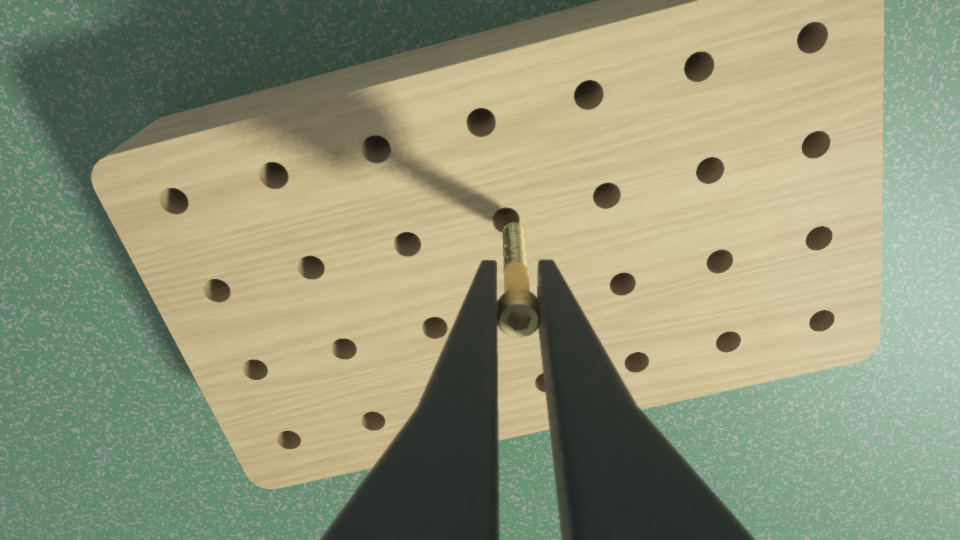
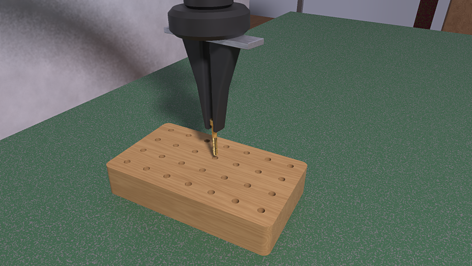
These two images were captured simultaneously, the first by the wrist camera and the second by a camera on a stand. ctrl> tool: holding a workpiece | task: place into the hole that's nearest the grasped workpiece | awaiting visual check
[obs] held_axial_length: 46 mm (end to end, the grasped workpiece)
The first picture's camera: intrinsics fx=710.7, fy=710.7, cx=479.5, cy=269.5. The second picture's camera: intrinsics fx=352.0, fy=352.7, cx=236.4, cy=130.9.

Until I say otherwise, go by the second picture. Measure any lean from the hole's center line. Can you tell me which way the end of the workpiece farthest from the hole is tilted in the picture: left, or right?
Left
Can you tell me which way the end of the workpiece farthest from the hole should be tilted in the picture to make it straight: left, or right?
Right
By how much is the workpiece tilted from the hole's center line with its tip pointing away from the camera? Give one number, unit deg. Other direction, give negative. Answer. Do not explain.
-1.9
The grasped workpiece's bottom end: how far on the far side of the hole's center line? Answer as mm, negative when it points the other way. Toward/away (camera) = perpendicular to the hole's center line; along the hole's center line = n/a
-1.7
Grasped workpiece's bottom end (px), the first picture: (513, 232)
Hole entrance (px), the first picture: (506, 220)
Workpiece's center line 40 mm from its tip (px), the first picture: (518, 307)
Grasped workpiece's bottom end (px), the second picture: (215, 154)
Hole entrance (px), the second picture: (215, 157)
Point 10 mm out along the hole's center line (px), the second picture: (214, 150)
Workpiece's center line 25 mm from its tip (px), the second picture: (214, 135)
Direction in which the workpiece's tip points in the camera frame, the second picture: [0.01, 0.88, 0.47]
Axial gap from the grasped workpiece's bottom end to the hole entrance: 6.2 mm
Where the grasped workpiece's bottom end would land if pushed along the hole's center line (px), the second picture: (215, 158)
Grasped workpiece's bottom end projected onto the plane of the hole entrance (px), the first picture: (511, 223)
